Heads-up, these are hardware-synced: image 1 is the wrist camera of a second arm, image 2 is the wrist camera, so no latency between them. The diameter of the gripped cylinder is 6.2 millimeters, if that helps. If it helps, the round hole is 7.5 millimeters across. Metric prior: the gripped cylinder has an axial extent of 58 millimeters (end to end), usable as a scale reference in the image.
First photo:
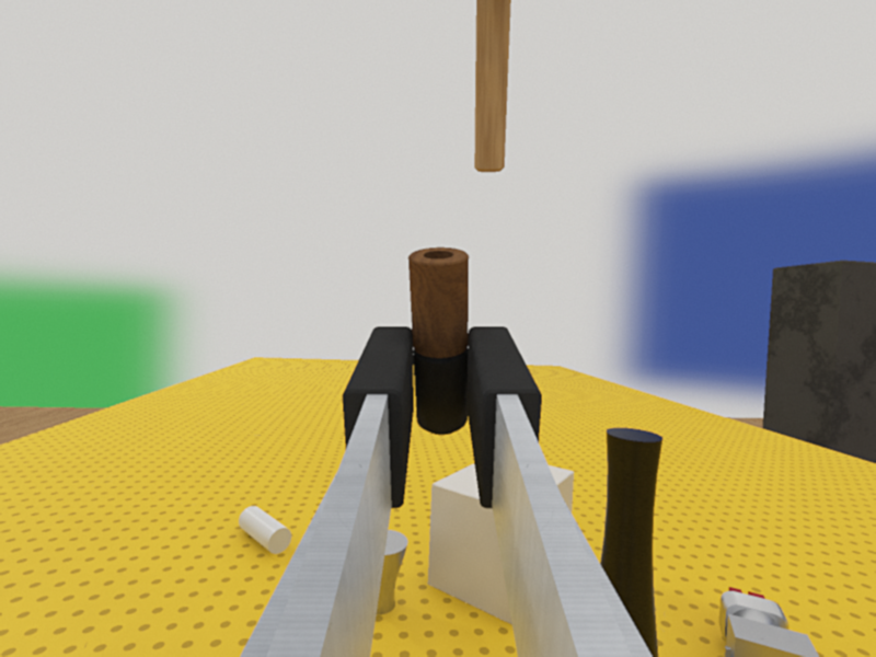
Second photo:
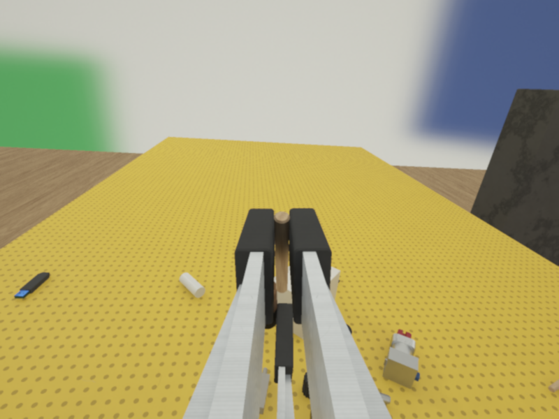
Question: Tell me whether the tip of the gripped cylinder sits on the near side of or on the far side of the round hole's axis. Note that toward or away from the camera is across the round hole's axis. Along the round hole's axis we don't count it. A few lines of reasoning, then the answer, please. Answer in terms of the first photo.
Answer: The first photo: leading end at [489, 171], round hole at [438, 254]
The second photo: leading end at [281, 288], round hole at [264, 287]
Let g be the gap along the axis, d the offset away from the first photo's camera, and s the offset to the right in the first photo
s ≈ 11.3 mm
In the first photo it looks 16.6 mm out along the axis: 0.96 g + 0.28 d - 0.01 s = 16.6
In the second photo it looks -1.2 mm out along the axis: 0.46 g + 0.87 d - 0.18 s = -1.2
Solving: g = 20.3 mm, d = -9.7 mm
Answer: near side
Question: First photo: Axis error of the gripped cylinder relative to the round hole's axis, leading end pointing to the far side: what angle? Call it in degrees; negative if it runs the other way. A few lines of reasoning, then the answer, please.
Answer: Leading end at [489, 171]
20 mm back along its center line: [492, 57]
If it were straight, that would be at [492, 57]
The difference has a component of 0.1 px to the far side
At about 0.72 px/mm, that's 0.1 / 0.72 = 0.1 mm
Its back end leans asin(0.1 / 20) = 0° that way
Answer: 0
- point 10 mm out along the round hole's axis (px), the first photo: [437, 213]
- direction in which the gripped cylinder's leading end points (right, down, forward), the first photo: [0.02, 0.91, 0.42]
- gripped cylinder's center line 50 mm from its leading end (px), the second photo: [281, 229]
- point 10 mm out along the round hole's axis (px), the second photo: [264, 279]
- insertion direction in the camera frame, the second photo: [0.01, 0.68, 0.74]
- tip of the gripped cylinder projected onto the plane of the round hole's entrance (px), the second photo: [281, 304]
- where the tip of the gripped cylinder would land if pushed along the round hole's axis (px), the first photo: [486, 266]
